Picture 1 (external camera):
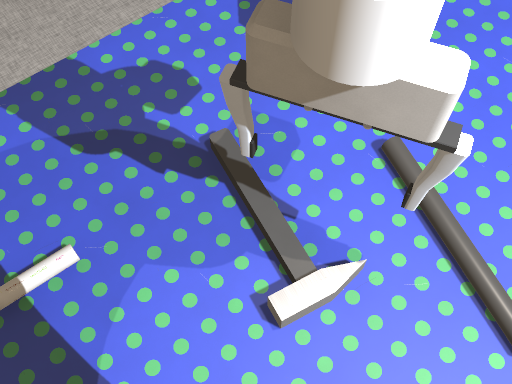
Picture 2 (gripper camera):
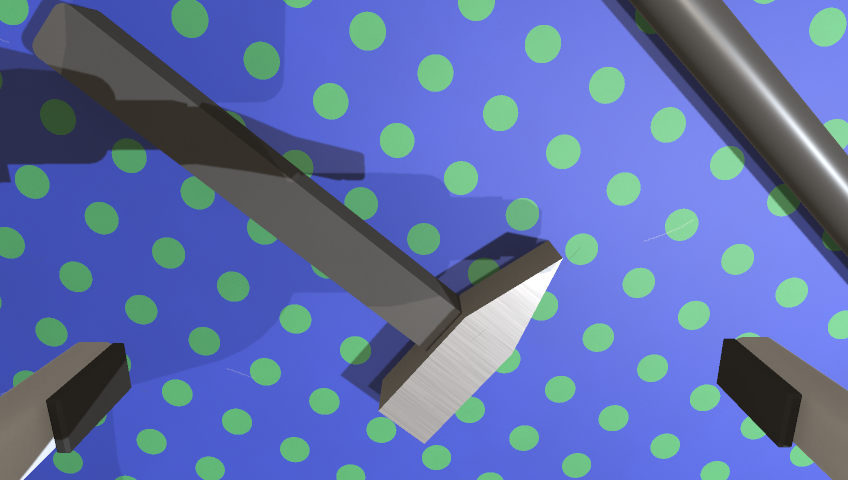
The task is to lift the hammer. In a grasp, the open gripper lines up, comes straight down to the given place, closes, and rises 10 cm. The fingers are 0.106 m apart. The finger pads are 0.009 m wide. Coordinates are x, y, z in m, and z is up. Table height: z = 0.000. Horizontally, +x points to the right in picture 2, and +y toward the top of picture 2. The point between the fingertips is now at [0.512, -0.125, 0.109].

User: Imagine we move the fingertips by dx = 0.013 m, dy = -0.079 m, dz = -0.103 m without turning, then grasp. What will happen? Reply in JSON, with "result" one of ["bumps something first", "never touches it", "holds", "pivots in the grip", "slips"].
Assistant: {"result": "slips"}
